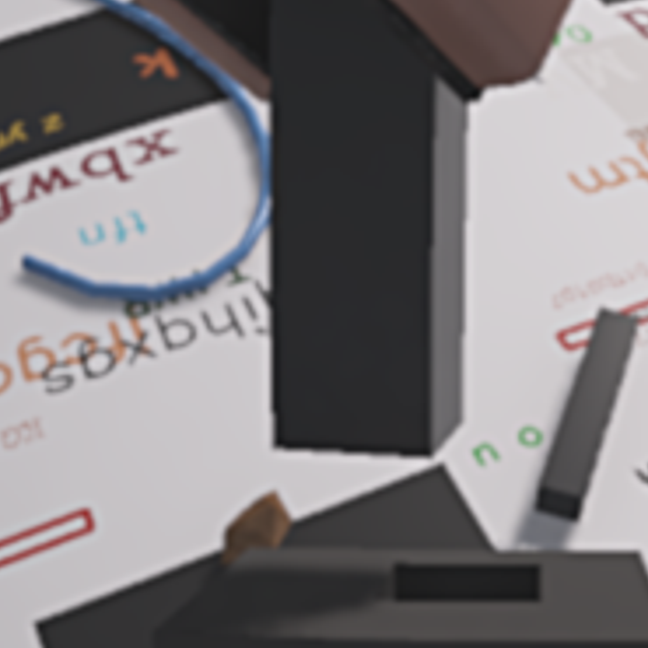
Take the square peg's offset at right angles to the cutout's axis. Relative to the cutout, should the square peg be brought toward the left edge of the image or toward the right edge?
It should be brought toward the right edge.
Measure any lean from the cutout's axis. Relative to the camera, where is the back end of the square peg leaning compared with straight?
Toward the camera
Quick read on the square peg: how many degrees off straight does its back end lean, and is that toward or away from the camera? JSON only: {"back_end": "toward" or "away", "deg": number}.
{"back_end": "toward", "deg": 7}
